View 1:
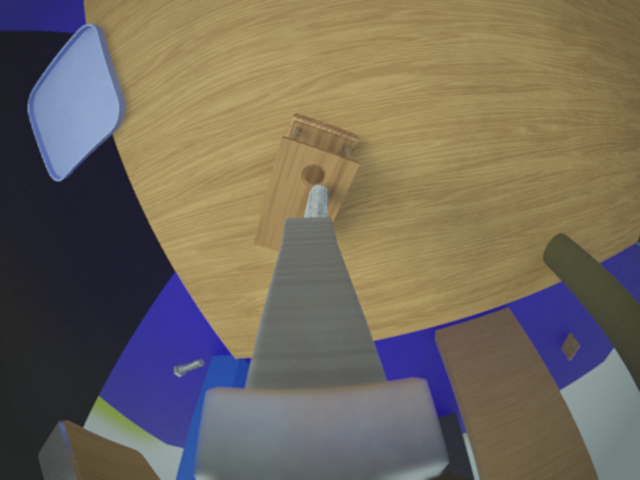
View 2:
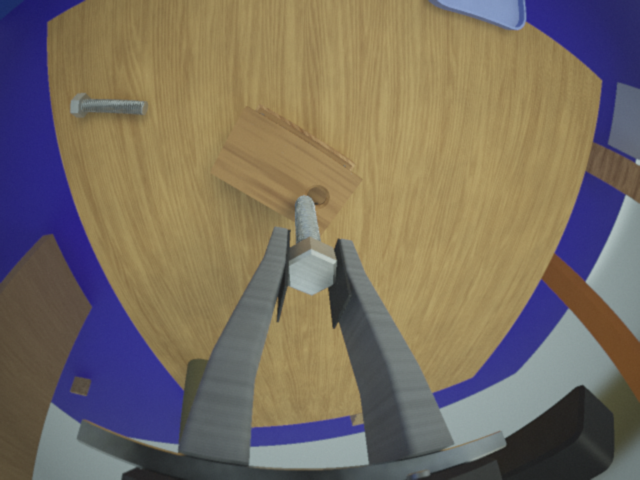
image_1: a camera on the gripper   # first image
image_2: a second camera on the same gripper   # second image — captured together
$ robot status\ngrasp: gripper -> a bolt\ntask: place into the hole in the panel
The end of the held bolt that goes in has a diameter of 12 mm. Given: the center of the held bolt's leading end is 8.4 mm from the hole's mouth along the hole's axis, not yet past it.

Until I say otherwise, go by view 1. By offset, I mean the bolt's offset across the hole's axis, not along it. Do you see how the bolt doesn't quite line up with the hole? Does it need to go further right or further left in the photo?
It needs to go further left.
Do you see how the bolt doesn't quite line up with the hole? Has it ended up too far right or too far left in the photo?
It's ended up too far right.
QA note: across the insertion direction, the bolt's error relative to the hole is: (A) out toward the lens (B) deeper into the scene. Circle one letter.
B
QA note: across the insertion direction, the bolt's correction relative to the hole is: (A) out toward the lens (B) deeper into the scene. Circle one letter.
A
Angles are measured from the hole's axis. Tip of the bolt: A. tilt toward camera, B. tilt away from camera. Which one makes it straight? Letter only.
A
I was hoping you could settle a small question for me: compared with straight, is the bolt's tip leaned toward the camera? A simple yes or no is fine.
No
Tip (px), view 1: [319, 193]
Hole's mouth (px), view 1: [314, 176]
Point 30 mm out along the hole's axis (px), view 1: [309, 199]
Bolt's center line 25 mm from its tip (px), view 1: [316, 212]
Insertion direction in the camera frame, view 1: [0.06, -0.62, 0.78]
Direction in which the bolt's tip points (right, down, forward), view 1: [0.06, -0.57, 0.82]
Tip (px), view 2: [304, 204]
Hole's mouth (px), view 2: [316, 197]
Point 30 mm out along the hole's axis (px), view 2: [318, 214]
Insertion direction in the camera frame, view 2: [-0.03, -0.46, 0.89]
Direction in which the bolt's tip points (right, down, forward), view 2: [-0.09, -0.47, 0.88]
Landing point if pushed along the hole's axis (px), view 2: [304, 199]
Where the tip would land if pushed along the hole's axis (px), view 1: [320, 187]
